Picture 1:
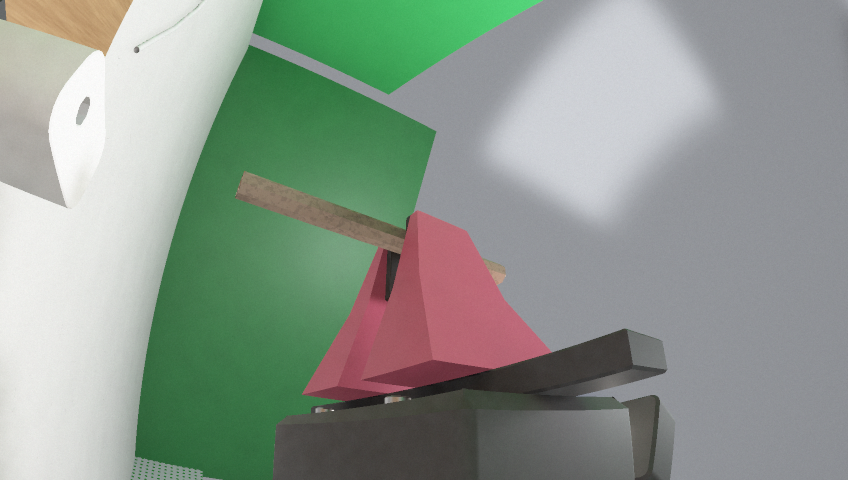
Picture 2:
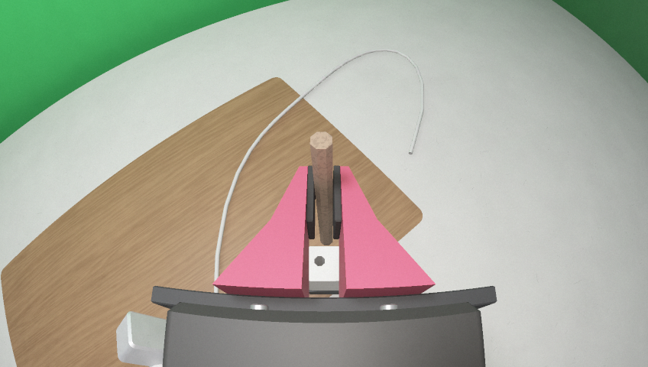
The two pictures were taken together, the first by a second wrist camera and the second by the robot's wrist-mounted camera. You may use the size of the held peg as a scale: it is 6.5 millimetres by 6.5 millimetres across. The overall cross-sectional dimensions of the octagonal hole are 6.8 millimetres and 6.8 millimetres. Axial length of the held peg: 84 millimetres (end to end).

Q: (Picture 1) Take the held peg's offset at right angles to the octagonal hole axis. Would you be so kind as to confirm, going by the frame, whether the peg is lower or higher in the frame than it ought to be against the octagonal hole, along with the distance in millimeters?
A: Lower, 3.6 mm
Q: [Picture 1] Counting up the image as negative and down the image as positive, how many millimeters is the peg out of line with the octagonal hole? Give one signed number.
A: +3.6 mm
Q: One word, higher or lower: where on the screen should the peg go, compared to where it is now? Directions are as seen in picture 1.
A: higher
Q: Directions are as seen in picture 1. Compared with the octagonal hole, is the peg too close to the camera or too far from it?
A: Too far
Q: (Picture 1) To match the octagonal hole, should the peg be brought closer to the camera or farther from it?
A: Closer
